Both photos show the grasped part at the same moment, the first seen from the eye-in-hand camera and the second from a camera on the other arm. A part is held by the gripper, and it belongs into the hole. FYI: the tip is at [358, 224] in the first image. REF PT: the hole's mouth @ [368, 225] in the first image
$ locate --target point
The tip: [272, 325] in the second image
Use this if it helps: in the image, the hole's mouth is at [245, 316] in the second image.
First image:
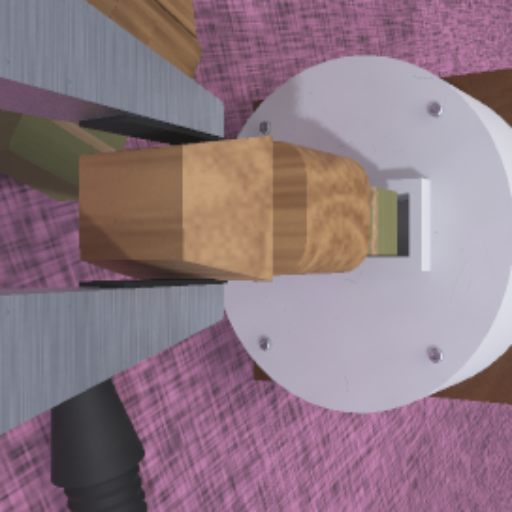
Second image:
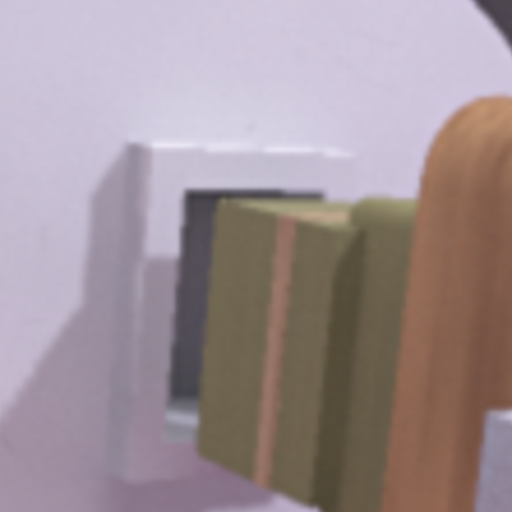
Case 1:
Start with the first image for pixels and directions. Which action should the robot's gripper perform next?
It's lined up and straight, so push it straight in.

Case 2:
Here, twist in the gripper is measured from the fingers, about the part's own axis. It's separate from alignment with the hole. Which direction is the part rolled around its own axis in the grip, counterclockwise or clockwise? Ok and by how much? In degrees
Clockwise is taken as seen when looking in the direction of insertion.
0°

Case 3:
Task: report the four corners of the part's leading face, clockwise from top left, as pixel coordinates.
[322, 197], [397, 193], [397, 253], [322, 254]

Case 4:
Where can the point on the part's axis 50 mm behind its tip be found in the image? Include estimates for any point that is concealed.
[229, 213]

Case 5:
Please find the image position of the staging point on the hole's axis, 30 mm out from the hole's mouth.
[304, 220]

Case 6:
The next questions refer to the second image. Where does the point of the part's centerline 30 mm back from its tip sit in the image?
[458, 389]

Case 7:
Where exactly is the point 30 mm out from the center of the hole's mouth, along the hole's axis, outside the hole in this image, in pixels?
[422, 375]

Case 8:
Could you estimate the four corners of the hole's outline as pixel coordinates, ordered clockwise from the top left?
[184, 187], [325, 191], [301, 433], [163, 443]

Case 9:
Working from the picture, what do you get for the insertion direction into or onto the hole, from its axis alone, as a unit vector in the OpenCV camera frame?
[-0.55, -0.26, 0.79]

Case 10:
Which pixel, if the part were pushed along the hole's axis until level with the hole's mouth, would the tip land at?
[244, 316]

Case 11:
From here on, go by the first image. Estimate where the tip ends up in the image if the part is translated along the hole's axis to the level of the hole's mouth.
[368, 225]
